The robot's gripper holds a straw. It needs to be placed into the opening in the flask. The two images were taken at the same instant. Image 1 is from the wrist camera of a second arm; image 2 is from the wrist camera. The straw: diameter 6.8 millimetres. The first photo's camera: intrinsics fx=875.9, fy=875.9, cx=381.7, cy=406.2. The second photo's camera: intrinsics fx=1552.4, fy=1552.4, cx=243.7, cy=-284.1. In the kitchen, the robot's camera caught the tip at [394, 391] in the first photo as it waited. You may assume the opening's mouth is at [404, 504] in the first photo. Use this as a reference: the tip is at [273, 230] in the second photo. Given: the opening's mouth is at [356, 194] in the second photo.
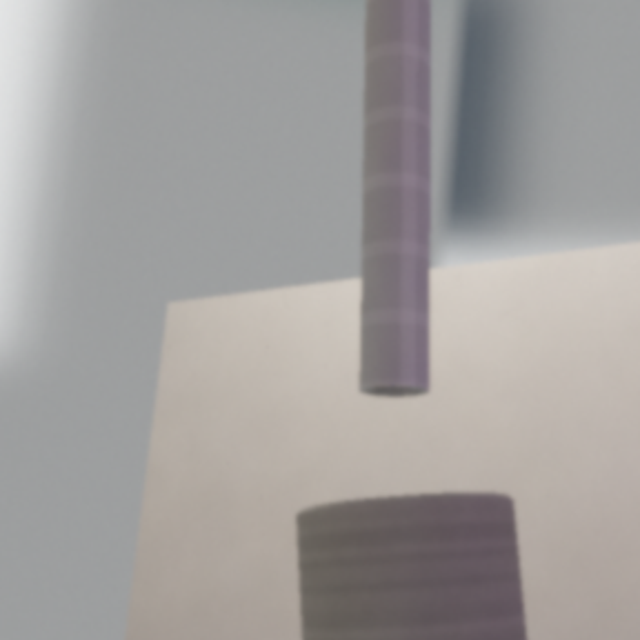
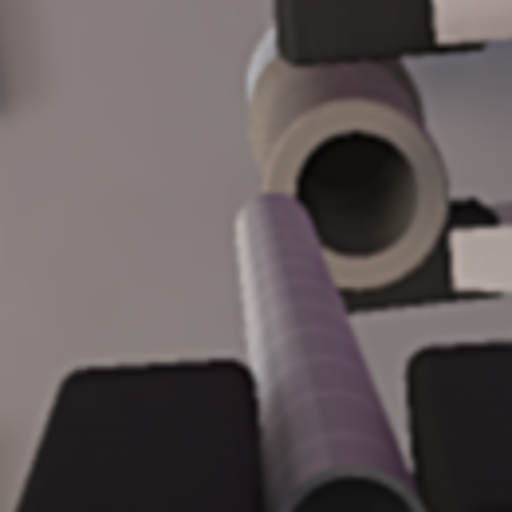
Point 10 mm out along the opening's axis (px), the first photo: [396, 388]
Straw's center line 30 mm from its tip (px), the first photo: [397, 100]
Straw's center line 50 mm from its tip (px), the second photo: [308, 372]
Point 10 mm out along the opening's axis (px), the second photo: [364, 219]
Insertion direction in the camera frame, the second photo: [0.01, 0.08, 1.00]
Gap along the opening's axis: 11.5 mm
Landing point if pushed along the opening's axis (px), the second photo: [271, 201]
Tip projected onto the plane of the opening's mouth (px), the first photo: [403, 511]
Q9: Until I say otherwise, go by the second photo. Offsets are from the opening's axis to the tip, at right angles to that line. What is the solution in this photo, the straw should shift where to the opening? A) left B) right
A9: B
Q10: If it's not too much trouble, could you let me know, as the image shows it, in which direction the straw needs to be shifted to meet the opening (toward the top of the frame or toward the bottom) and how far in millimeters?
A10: Toward the top of the frame, 0.7 mm
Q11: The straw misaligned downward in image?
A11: Yes
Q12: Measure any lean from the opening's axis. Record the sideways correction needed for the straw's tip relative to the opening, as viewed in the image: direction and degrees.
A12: Right, 2°
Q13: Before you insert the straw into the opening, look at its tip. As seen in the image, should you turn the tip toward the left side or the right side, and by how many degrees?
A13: The right side, 2 degrees
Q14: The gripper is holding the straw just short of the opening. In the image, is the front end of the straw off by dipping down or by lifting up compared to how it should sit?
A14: down
